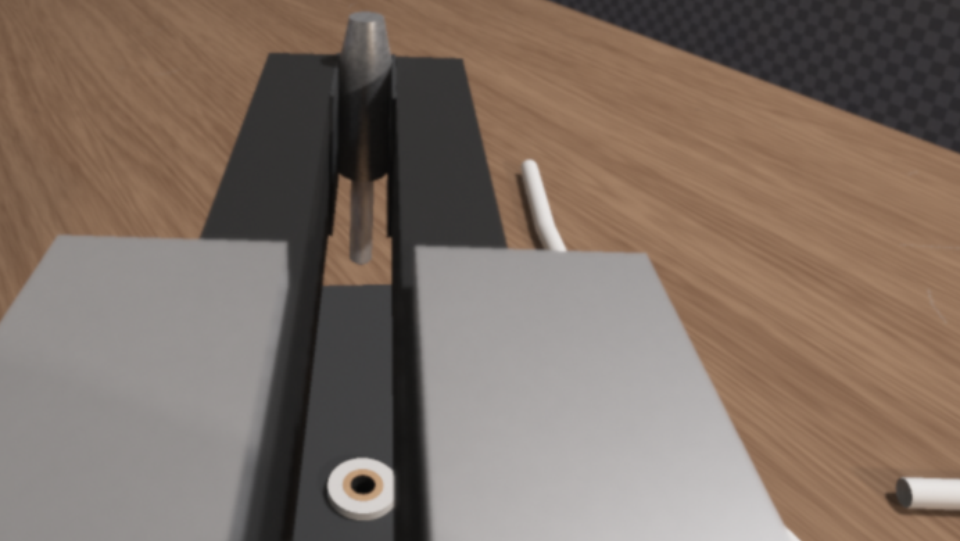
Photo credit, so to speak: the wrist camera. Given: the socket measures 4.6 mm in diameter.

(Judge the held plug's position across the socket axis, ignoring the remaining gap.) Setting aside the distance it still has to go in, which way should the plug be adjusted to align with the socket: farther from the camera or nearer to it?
Nearer
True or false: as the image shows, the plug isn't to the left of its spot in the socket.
False
